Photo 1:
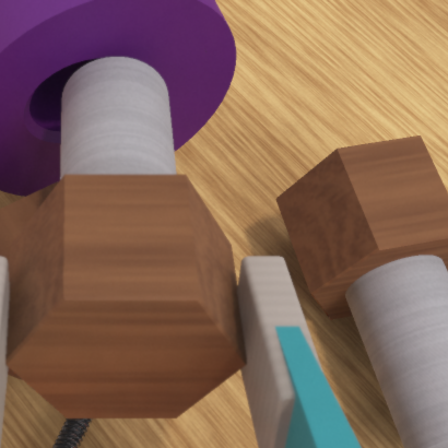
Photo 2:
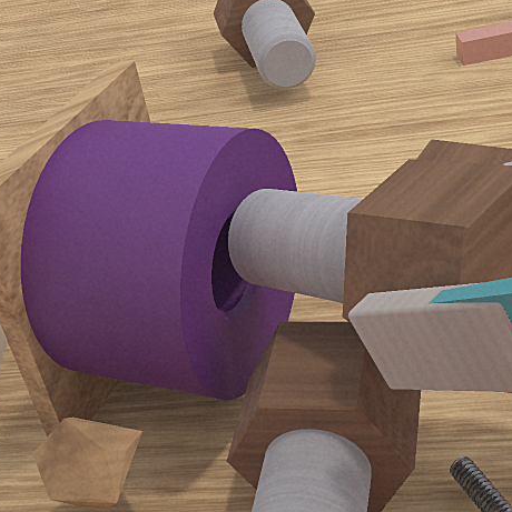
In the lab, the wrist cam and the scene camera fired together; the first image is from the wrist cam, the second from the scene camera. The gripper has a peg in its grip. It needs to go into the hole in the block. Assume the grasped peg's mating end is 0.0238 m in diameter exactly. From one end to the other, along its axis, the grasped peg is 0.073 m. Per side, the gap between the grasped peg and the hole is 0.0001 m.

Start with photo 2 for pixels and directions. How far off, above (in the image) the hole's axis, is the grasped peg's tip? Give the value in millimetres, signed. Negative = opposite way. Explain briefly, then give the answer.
Tip at (259, 236), hole at (238, 264)
Gap along the axis ≈ 3.8 mm
Pushed straight in, it lands at (245, 234)
Its miss has a component of 30.7 px toward the top of the picture
Scale that way ≈ 4.04 px/mm
Offset = 30.7 / 4.04 = 7.6 mm
Final answer: 7.6
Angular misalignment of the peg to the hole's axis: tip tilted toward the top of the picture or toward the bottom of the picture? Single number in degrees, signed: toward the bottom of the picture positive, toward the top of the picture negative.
-2
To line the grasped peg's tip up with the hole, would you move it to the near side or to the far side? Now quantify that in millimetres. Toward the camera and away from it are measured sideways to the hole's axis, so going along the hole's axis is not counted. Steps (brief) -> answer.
Photo 2: tip at (259, 236), hole at (238, 264)
Photo 1: tip at (114, 95), hole at (81, 103)
Let g be the gap along the axis, d the offset away from photo 2's camera, and s the offset downward in photo 2
s ≈ -7.6 mm
In photo 2 it looks 4.2 mm out along the axis: 0.9 g + 0.43 d + 0.01 s = 4.2
In photo 1 it looks 7.4 mm across the axis (right is positive): 0.57 d - 0.82 s = 7.4
Solving: g = 3.8 mm, d = 2.0 mm
Final answer: Near side, 2.0 mm
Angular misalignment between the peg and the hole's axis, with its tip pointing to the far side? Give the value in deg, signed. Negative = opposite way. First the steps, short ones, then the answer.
If it were straight, the peg would be seen about 65° from end-on
It's seen about 44° from end-on
Its rear end leans 65 - 44 = 21° to the near side, so its tip points to the far side
Final answer: 21
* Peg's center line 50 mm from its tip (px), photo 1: (121, 265)
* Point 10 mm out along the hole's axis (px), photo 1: (95, 136)
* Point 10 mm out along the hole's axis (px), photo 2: (275, 269)
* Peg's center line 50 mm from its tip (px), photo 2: (422, 262)
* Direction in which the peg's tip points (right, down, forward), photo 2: [-0.66, -0.12, 0.74]
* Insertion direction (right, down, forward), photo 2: [-0.89, -0.10, 0.44]
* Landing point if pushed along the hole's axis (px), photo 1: (109, 83)
